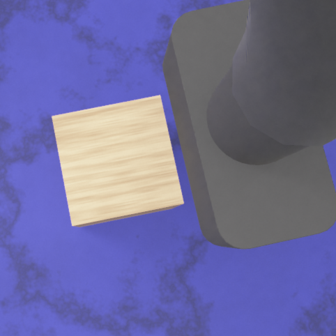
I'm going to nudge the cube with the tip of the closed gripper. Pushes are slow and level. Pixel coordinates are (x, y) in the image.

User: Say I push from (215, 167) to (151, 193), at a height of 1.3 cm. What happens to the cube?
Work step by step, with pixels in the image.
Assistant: In the image, it goes mostly left.
The center of mass is at (116, 166).
The push's line passes below the center of mass.
Pushing left, below the center of mass, turns it clockwise.
Answer: It slides, and turns clockwise by about 15° (seen from above).
